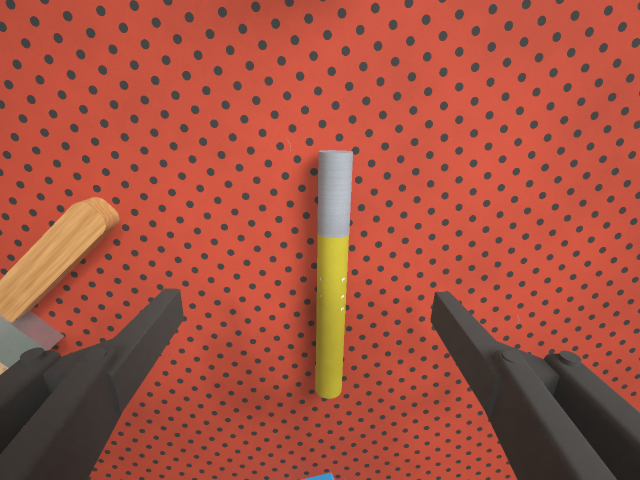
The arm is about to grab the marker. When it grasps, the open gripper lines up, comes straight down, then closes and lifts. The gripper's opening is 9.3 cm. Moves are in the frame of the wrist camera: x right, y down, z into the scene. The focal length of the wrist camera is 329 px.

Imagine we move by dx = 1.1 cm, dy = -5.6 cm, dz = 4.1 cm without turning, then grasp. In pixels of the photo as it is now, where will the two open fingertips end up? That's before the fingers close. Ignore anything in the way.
(239, 173) and (426, 177)

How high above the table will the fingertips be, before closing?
0.2 cm

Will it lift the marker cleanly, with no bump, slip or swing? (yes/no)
yes

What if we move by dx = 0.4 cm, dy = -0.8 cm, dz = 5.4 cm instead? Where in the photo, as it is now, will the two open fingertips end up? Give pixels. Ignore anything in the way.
(232, 270) and (406, 272)

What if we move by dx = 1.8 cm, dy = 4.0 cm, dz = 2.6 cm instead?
(245, 383) and (451, 384)
